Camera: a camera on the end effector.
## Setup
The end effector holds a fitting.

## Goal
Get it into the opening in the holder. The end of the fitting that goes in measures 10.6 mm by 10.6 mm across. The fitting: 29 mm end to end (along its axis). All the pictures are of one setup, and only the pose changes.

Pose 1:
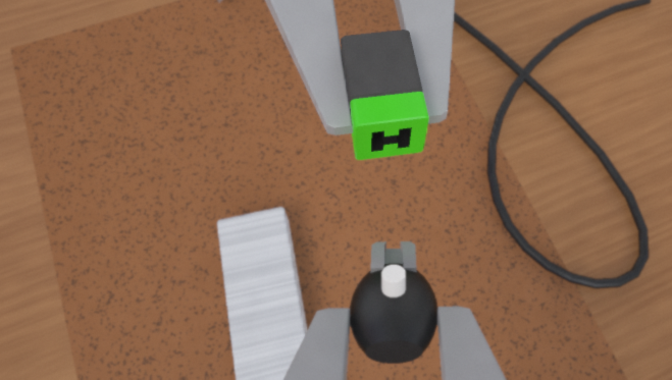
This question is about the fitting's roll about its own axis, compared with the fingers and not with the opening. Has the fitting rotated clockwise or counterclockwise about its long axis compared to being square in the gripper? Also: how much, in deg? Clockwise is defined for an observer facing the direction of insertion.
0°
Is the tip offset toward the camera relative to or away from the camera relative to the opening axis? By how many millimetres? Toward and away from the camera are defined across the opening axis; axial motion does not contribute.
0.2 mm toward
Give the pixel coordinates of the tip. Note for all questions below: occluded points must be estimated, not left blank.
[393, 253]
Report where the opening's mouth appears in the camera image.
[391, 139]

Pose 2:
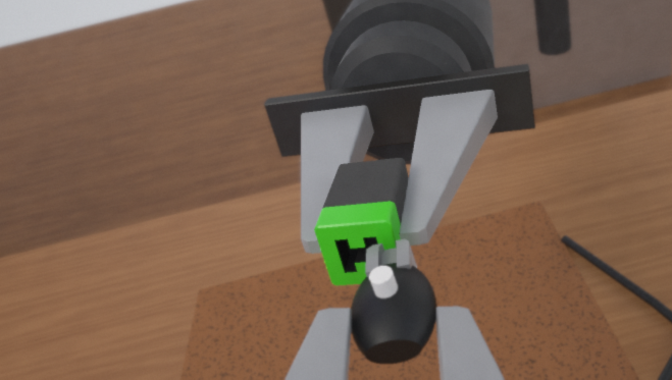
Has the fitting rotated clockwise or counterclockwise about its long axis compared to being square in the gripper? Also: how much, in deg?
14° counterclockwise
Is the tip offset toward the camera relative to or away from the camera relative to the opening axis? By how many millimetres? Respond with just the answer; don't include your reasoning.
4.4 mm toward
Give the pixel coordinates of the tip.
[392, 253]
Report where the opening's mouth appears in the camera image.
[360, 255]

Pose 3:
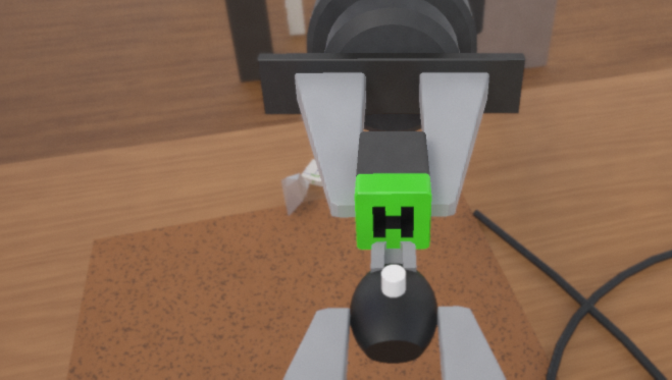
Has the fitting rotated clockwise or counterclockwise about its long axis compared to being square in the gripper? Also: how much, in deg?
0°
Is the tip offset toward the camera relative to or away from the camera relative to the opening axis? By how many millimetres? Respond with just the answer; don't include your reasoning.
0.0 mm
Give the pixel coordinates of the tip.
[393, 253]
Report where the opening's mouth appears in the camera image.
[393, 222]

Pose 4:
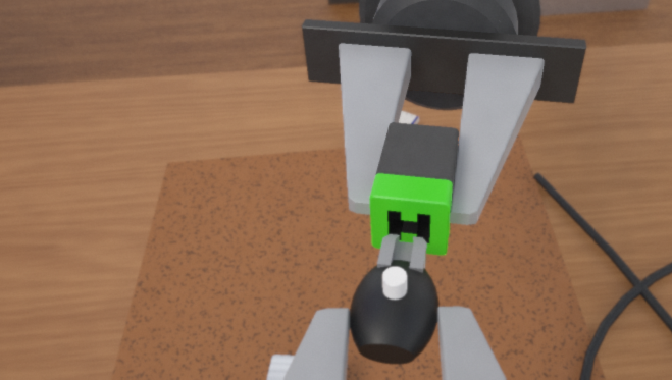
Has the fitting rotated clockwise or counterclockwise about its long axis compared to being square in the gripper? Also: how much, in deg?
1° counterclockwise
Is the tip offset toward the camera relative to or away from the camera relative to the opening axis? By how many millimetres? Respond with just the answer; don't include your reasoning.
0.0 mm
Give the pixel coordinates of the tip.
[406, 246]
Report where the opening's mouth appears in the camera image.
[409, 227]

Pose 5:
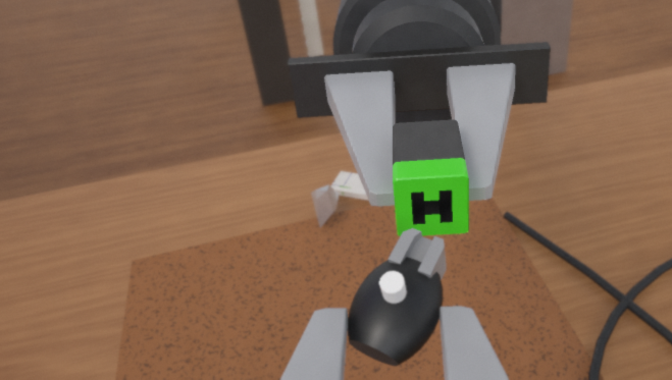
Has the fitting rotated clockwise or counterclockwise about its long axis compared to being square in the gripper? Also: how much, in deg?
7° counterclockwise
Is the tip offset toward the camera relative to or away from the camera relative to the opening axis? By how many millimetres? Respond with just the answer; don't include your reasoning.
3.7 mm toward
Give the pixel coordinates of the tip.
[429, 242]
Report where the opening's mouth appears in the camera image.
[432, 207]

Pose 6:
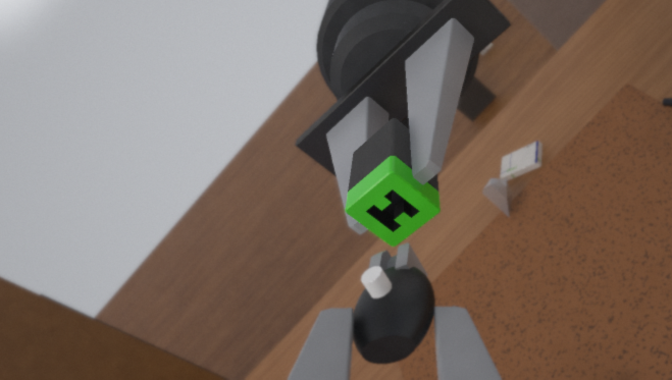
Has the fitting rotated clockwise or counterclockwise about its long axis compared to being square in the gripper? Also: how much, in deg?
27° counterclockwise
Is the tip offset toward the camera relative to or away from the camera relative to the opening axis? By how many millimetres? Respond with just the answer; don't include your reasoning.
2.2 mm toward
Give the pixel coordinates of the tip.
[400, 259]
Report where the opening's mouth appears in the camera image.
[392, 211]

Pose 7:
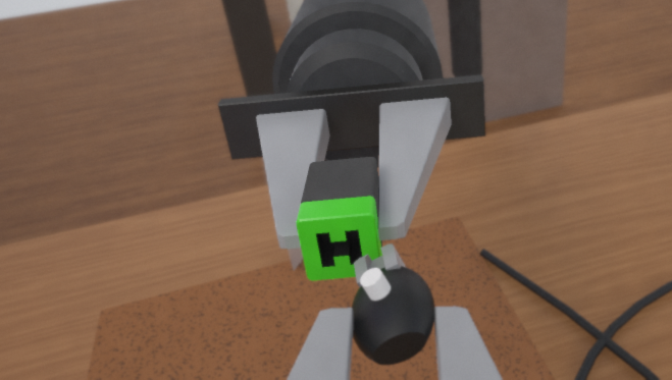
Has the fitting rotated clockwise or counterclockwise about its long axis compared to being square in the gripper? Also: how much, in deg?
24° counterclockwise
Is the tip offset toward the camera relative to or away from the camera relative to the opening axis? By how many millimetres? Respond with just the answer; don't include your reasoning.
1.2 mm toward
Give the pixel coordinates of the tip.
[381, 262]
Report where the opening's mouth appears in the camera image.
[339, 248]

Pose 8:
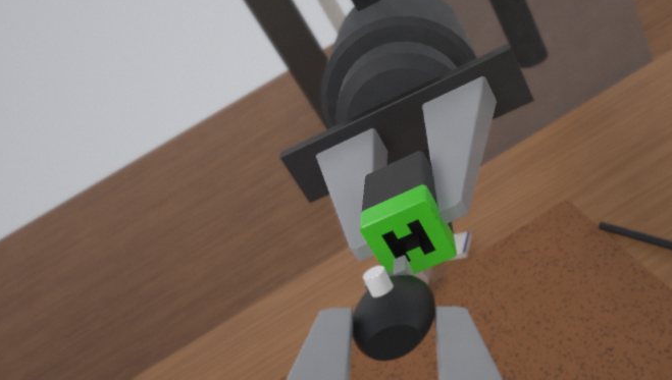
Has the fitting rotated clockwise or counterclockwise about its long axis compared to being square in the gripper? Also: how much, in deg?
24° counterclockwise
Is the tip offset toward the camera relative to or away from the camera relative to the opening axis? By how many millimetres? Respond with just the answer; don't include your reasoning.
3.5 mm away
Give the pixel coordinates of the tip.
[394, 276]
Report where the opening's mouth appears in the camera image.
[408, 242]
